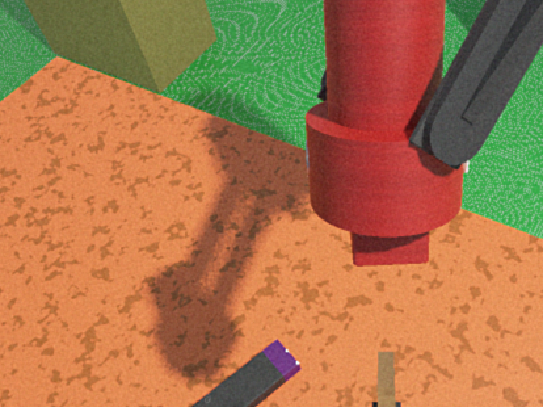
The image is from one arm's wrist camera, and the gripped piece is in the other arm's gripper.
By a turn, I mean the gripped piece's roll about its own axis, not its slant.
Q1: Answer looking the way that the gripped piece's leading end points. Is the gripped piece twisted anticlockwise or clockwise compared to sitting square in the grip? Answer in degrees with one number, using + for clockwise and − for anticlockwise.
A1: 23.1
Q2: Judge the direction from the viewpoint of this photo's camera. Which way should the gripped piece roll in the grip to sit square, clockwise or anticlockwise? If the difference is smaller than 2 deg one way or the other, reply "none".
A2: Anticlockwise
